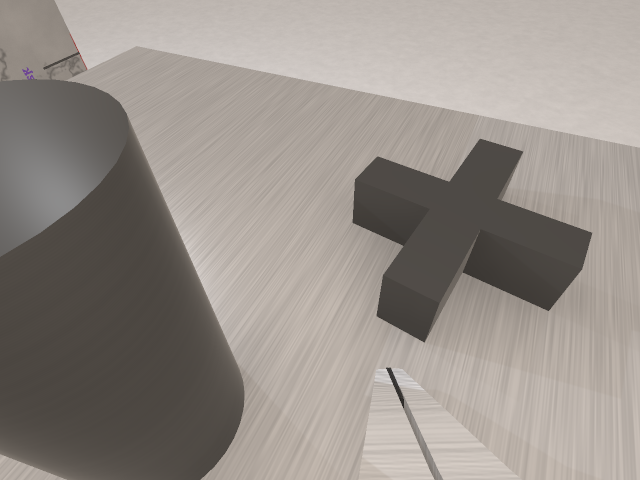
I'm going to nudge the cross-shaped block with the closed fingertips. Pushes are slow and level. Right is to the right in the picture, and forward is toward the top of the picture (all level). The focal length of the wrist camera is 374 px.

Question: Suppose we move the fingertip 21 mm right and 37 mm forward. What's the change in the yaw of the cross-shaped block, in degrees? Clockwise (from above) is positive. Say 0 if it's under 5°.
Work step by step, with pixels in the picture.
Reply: The push goes from [388, 374] to [424, 297].
In the picture, it goes mostly up.
The center of mass is at [455, 227]. Projected to the push's height, it's at [451, 240].
The push's line passes through the center of mass.
Pushing up, through the center of mass, slides it with almost no turn.
Answer: 0
